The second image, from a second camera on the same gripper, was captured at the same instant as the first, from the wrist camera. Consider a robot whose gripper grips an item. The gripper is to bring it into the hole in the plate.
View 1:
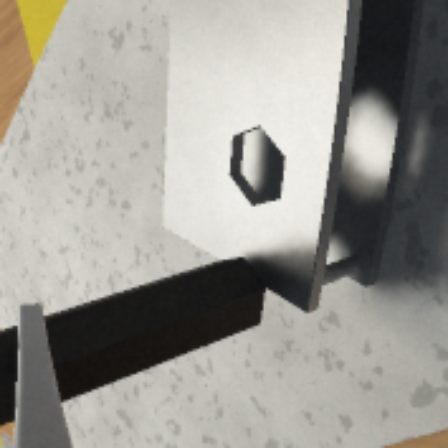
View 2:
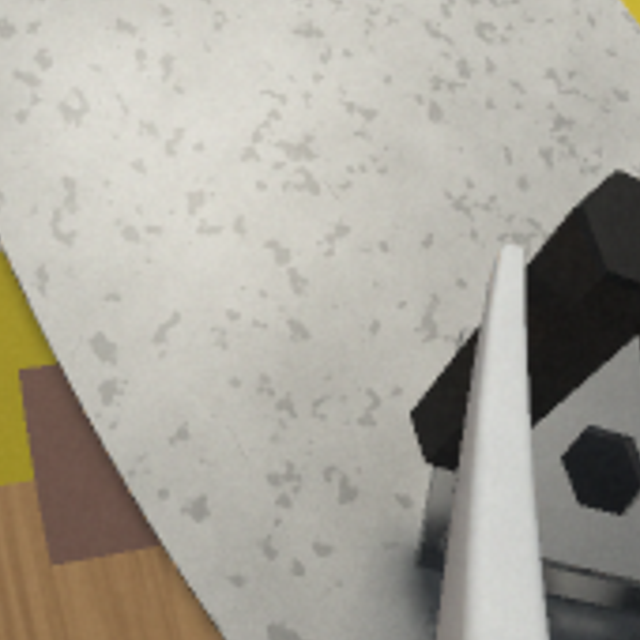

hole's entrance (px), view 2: [606, 470]
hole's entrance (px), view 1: [256, 166]

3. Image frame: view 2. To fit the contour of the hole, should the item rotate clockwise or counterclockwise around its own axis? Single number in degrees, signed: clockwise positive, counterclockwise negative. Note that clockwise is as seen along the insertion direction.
0
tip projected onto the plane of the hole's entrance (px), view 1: [247, 288]

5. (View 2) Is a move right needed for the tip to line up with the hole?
yes

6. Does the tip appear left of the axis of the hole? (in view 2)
yes
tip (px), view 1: [242, 290]
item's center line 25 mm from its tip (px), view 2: [495, 389]
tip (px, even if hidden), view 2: [457, 430]
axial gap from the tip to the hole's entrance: 2.0 mm
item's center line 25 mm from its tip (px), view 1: [173, 315]
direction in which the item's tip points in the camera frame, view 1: [0.83, -0.30, 0.47]
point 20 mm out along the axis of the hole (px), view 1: [198, 179]
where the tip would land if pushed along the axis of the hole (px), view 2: [454, 433]
